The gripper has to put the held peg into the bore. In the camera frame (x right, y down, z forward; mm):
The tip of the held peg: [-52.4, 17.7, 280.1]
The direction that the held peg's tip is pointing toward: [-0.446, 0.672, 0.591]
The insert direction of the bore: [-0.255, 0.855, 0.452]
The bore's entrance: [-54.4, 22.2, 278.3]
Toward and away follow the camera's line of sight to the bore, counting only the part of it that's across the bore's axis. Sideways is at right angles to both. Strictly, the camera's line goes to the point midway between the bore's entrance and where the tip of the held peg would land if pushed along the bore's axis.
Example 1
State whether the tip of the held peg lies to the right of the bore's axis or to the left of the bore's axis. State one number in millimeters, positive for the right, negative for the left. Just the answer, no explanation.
1
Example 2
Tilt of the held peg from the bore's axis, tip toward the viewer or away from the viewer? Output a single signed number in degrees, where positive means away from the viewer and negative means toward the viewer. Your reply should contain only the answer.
13.0
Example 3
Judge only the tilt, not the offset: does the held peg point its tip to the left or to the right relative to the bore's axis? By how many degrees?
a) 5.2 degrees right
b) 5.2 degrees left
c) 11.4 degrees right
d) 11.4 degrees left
d
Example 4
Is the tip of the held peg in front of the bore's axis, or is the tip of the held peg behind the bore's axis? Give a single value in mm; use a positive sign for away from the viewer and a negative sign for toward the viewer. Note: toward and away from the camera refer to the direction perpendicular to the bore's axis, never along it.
4
